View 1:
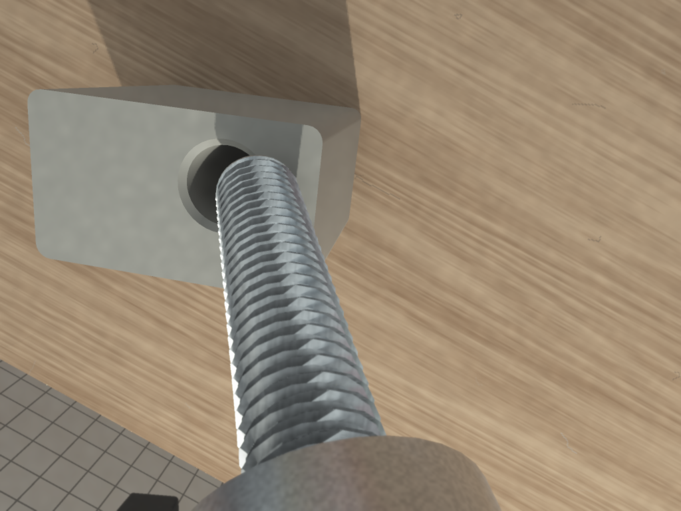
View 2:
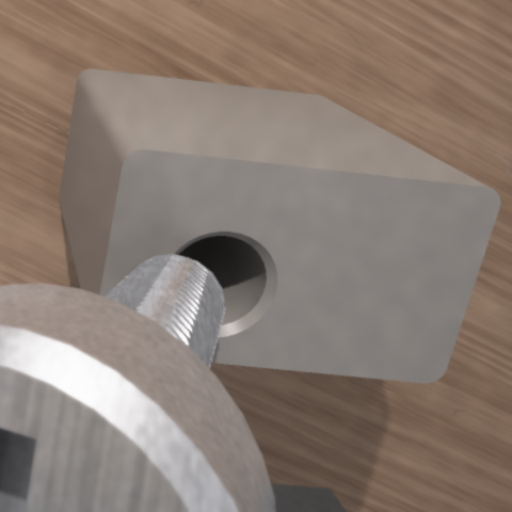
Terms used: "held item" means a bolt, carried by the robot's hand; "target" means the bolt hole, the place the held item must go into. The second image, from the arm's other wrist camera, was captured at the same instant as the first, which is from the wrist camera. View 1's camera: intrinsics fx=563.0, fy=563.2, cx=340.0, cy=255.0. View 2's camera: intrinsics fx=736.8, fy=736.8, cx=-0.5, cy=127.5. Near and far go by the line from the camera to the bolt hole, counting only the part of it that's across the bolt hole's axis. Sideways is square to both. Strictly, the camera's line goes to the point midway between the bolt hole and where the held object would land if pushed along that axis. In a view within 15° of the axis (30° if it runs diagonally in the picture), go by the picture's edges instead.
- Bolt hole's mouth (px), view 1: (223, 187)
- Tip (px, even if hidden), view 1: (256, 191)
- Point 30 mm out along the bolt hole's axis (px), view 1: (171, 214)
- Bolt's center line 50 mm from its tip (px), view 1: (286, 327)
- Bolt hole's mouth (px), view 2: (218, 285)
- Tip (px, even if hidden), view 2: (174, 302)
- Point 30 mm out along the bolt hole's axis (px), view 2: (272, 372)
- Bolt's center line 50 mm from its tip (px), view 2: (127, 375)
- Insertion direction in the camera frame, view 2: [-0.01, -0.28, 0.96]
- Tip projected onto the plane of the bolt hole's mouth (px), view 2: (167, 288)
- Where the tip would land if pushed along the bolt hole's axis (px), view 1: (263, 186)
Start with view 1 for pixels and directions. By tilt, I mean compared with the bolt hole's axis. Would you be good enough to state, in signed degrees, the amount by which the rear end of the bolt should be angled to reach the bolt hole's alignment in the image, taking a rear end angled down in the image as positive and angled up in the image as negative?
-25°
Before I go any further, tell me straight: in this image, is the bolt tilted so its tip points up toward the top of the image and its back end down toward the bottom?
Yes
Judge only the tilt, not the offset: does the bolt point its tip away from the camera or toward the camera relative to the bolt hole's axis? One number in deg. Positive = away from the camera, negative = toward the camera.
11
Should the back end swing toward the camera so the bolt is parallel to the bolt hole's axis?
No
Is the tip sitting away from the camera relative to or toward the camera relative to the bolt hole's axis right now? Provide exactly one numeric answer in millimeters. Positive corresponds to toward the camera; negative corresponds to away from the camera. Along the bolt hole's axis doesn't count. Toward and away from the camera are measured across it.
9.5
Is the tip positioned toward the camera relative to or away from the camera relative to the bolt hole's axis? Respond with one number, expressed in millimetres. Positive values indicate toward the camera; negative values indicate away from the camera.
9.5
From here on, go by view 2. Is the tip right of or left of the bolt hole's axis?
Left
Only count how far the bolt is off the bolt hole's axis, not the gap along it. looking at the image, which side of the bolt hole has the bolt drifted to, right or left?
left
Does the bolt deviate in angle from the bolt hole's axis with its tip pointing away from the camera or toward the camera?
Away
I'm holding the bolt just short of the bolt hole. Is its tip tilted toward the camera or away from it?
Away from the camera.
